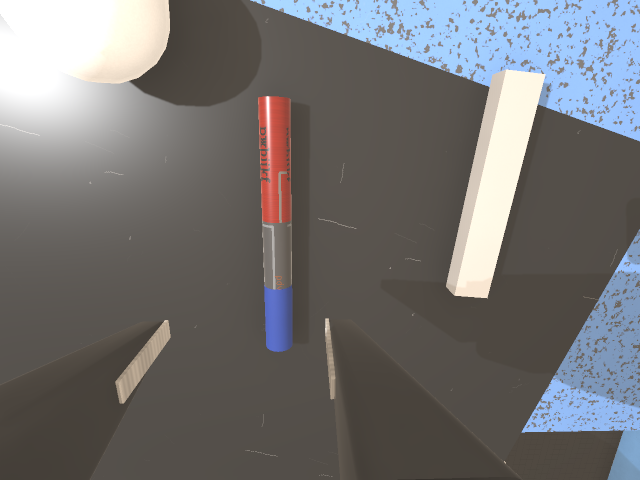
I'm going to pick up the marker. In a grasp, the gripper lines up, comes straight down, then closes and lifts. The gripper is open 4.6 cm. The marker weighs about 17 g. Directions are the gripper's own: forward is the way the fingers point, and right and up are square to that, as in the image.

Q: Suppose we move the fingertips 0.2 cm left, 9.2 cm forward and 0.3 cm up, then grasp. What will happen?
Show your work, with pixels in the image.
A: Open fingertips: (230, 236) and (313, 235)
Their height above the table: 0.8 cm
Way in: clear.
The fingers overlap it by 0.8 cm from their tips.
Width at the pads: 1.5 cm
Once gripped, the pads press on it head-on.
Weight: about 17 g
Center of mass: (277, 234), 0.1 cm horizontally from the middle of where it's gripped
The pads can hold that.
Answer: It's held firmly, and lifts cleanly.
